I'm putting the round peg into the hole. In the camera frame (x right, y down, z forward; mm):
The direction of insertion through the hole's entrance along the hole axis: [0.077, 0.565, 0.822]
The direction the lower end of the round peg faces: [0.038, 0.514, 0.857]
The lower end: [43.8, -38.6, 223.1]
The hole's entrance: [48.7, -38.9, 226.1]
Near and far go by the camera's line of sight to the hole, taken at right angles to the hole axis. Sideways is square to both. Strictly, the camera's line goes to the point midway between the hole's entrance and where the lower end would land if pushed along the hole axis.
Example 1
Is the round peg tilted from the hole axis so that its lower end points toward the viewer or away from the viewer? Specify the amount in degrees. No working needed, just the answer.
3° away

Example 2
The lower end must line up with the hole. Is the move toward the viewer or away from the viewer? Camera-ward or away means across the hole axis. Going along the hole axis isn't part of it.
Away

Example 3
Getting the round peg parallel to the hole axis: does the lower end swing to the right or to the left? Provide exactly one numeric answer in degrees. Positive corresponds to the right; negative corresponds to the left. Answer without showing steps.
+3

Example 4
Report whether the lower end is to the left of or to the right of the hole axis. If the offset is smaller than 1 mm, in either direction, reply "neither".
Left
